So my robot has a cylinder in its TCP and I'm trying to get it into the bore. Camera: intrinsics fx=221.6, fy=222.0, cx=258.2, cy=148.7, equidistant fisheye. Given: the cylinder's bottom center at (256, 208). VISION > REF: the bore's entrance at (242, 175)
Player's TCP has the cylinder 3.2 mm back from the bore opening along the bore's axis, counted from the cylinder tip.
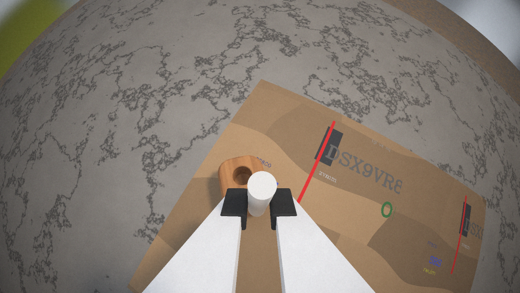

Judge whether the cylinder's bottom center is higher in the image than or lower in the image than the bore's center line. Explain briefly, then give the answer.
Bottom at (256, 208), bore at (242, 175)
Gap along the axis ≈ 3.2 mm
Pushed straight in, it lands at (256, 209)
Its miss has a component of 33.8 px down in the image
Scale that way ≈ 1.55 px/mm
Offset = 33.8 / 1.55 = 21.8 mm
So: Lower

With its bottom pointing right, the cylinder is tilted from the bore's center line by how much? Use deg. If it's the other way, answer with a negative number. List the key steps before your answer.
Bottom at (256, 208)
50 mm back along its center line: (261, 190)
If it were straight, that would be at (255, 186)
The difference has a component of 5.5 px right
At about 2.62 px/mm, that's 5.5 / 2.62 = 2.1 mm
Its top leans asin(2.1 / 50) = 2° that way, so its bottom points left
So: -2
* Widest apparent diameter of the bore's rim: 20 px
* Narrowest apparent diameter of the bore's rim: 19 px
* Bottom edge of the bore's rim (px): (241, 184)
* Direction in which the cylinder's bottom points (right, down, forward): [-0.04, 0.39, 0.92]
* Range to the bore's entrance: 14.3 cm
